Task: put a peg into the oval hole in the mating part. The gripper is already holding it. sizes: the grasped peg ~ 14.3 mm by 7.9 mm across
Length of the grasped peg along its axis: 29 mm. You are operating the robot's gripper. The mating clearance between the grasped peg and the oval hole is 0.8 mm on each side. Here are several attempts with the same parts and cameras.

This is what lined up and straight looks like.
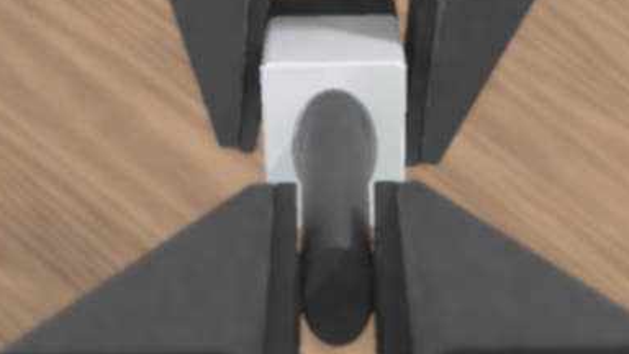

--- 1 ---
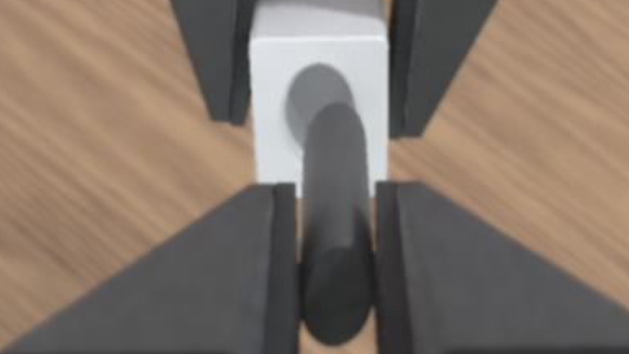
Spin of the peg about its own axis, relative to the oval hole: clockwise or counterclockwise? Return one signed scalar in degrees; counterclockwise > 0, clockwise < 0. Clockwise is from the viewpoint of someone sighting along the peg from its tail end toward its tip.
-6

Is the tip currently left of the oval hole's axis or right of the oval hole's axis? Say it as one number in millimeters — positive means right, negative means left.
1.8

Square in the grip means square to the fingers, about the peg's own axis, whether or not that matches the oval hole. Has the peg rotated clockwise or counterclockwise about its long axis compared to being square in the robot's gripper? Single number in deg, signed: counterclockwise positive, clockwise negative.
-6

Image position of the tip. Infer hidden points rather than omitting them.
(334, 149)

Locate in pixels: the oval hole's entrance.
(320, 121)

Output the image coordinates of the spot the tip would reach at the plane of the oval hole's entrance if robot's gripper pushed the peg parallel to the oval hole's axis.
(334, 121)

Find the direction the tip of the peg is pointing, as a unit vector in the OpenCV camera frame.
[0.00, -0.48, 0.88]

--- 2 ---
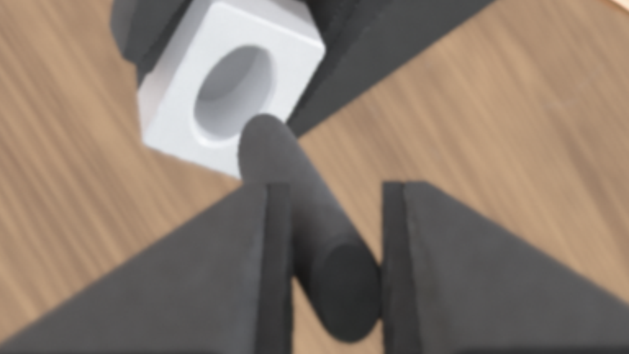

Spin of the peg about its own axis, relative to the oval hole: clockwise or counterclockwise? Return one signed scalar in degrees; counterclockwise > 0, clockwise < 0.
38

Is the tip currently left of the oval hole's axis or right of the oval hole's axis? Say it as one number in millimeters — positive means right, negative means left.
2.2

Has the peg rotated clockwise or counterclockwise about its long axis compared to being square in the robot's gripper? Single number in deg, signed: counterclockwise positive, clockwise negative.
9

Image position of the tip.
(267, 160)

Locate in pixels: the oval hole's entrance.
(233, 96)

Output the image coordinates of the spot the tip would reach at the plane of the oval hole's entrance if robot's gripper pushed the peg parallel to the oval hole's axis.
(247, 88)

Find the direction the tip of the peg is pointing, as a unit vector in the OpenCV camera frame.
[-0.32, -0.43, 0.84]

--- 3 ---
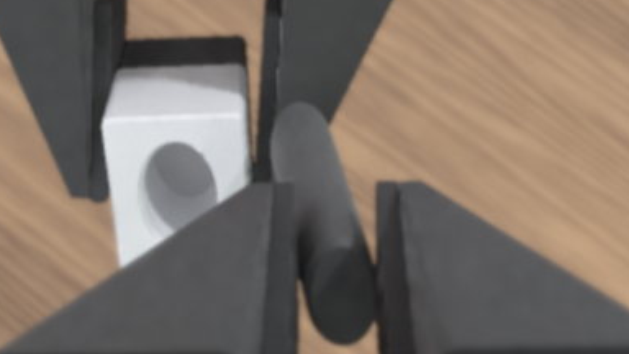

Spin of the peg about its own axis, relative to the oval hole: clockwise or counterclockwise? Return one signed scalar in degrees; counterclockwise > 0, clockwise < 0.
4

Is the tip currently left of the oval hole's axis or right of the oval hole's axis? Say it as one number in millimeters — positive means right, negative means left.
15.0

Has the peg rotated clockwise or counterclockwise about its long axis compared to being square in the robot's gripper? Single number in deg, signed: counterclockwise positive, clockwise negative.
4

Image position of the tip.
(302, 149)

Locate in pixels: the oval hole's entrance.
(180, 199)

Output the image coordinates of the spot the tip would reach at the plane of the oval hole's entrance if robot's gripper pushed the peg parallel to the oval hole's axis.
(302, 147)

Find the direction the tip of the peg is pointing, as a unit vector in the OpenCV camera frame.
[-0.16, -0.48, 0.86]

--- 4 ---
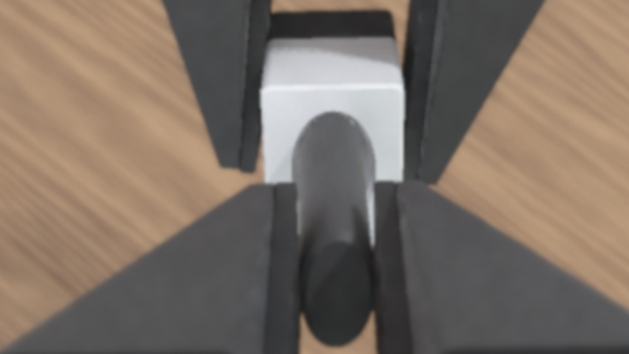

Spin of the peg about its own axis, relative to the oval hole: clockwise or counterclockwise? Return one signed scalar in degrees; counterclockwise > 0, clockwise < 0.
-3

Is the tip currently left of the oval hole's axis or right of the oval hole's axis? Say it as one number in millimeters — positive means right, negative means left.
-0.4

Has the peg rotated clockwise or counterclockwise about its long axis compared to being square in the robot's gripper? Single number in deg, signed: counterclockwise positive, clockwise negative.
-3

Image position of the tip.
(330, 161)

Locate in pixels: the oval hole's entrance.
(333, 170)

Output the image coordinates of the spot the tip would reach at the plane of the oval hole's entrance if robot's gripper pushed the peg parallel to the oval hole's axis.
(330, 159)

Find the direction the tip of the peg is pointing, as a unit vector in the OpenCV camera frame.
[-0.02, -0.42, 0.91]

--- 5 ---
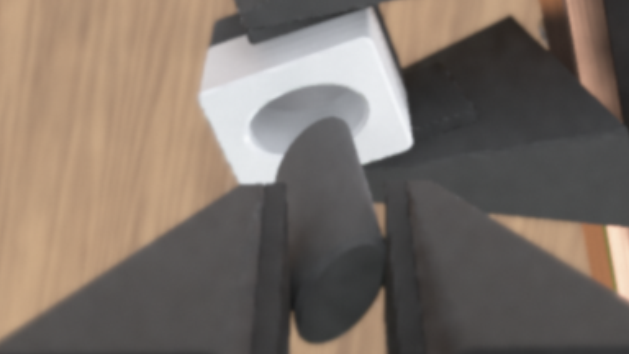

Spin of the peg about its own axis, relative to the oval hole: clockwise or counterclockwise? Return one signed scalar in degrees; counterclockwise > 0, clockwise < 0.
40

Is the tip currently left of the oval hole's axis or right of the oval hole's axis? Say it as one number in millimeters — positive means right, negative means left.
0.9

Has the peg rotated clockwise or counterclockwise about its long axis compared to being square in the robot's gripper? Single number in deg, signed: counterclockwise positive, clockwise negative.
-30

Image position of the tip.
(312, 162)

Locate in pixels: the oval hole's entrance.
(306, 122)

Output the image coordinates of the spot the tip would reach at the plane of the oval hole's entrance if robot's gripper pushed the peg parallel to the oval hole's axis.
(312, 134)

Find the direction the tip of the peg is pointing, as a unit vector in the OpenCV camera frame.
[-0.11, -0.42, 0.90]

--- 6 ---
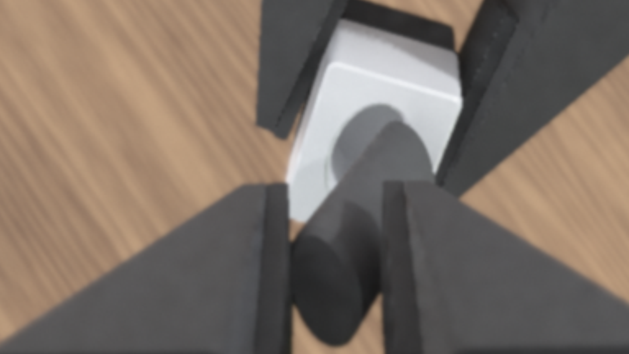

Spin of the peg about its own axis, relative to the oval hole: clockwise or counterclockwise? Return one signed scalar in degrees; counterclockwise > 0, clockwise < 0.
27

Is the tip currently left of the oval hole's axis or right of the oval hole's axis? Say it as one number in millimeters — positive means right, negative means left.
4.7

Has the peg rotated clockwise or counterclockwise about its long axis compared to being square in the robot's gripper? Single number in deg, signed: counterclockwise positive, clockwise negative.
8

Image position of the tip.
(405, 172)

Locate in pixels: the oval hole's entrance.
(368, 160)

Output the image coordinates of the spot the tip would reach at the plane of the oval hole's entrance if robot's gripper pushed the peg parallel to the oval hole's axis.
(405, 155)

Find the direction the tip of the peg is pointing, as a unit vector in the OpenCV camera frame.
[0.35, -0.37, 0.86]

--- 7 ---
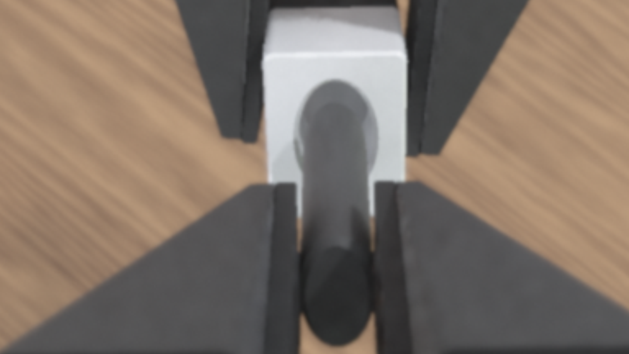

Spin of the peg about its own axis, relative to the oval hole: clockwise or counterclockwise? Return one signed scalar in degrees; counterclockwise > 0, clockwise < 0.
0

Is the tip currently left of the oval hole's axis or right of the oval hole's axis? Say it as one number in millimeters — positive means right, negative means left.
-0.2

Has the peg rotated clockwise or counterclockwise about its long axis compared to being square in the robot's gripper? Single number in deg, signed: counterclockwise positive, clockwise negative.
0

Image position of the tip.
(334, 150)

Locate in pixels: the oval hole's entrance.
(336, 139)

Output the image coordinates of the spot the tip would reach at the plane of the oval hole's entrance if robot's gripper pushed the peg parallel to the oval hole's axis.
(334, 144)

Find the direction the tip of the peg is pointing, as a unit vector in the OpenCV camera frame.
[0.00, -0.48, 0.88]
